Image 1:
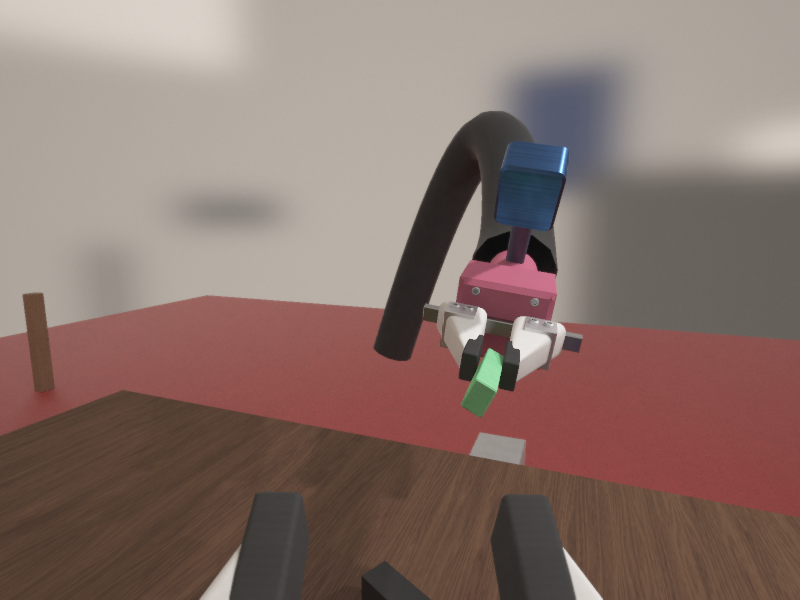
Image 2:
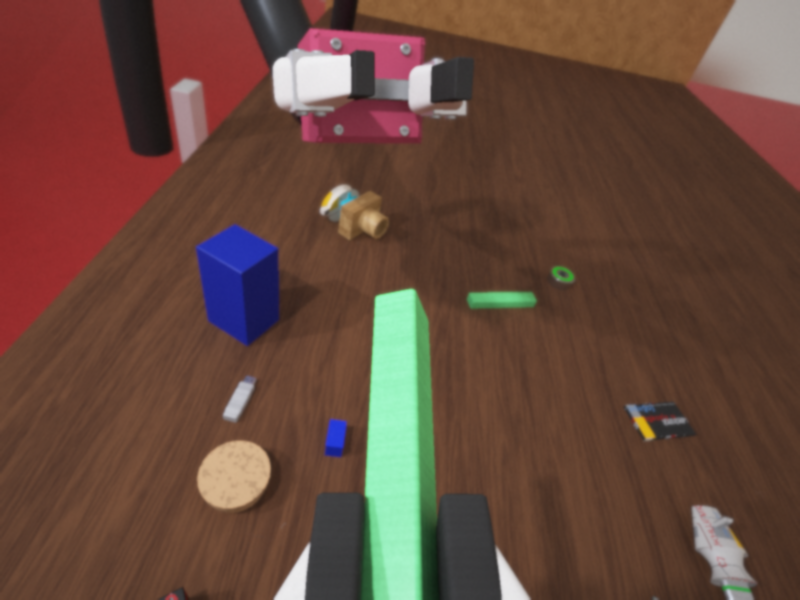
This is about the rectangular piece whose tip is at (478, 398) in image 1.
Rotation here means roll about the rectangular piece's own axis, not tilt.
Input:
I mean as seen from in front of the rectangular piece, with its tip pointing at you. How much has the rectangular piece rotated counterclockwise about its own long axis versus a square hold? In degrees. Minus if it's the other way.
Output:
-18
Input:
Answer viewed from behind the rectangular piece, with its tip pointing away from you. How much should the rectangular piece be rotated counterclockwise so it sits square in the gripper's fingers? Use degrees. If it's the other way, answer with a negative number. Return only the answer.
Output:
-18
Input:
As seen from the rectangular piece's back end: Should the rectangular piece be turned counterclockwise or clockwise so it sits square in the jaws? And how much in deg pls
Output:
18° clockwise
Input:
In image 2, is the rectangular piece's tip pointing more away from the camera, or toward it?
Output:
away
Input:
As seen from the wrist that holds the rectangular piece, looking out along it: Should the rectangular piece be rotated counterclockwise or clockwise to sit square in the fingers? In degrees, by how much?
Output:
18° clockwise
